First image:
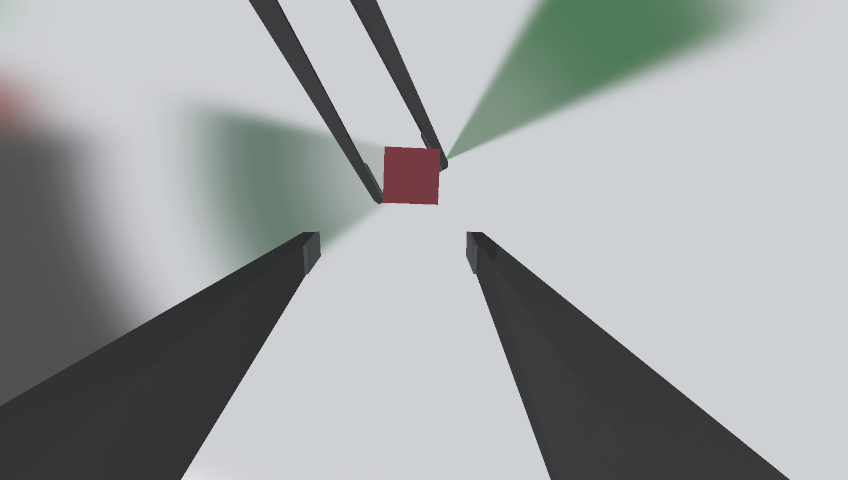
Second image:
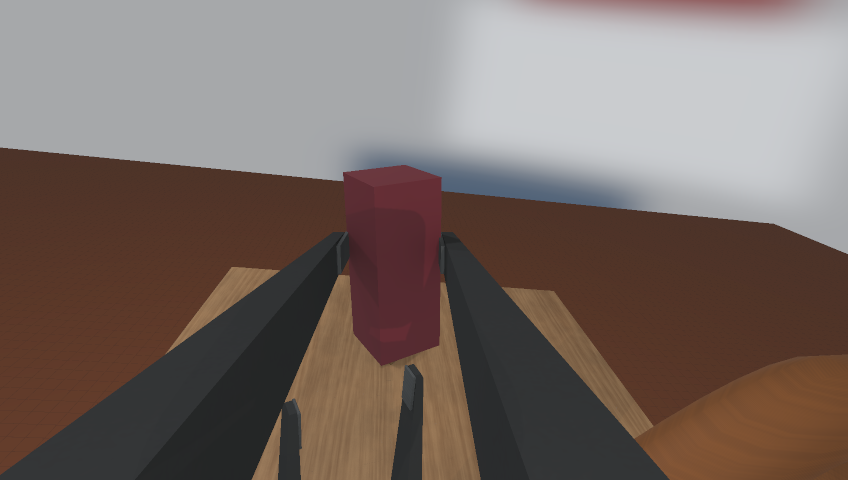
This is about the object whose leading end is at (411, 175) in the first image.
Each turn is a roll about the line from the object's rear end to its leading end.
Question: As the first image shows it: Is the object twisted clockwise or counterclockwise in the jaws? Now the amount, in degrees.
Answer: 30° clockwise
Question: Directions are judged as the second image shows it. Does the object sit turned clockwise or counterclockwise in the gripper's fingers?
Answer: Counterclockwise
